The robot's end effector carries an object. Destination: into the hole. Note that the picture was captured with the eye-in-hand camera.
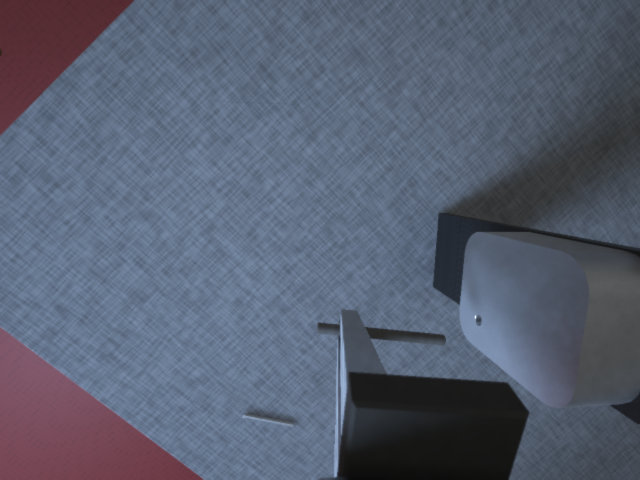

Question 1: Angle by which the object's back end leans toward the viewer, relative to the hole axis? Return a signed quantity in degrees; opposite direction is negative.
-5

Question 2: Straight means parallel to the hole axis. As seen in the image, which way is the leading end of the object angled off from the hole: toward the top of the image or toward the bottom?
bottom

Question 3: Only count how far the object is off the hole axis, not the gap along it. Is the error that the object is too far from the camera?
No

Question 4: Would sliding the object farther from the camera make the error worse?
No

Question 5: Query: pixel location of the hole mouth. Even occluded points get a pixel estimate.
x=478, y=319

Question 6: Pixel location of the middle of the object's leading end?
x=444, y=340

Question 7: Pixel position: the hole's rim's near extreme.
x=481, y=319

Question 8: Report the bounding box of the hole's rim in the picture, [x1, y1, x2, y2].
[475, 314, 481, 325]

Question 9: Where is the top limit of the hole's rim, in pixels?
x=477, y=314

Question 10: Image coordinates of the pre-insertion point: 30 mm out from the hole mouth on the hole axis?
x=412, y=321

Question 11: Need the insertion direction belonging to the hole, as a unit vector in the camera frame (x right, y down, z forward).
[0.99, 0.00, 0.13]

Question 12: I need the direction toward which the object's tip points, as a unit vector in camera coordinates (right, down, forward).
[0.99, 0.10, 0.02]

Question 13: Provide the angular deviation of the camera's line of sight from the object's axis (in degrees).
69 deg

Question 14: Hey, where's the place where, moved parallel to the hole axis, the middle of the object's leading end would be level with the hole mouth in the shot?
x=485, y=338

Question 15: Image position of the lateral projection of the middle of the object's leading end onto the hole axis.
x=437, y=320

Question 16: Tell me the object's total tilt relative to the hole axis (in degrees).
8 deg
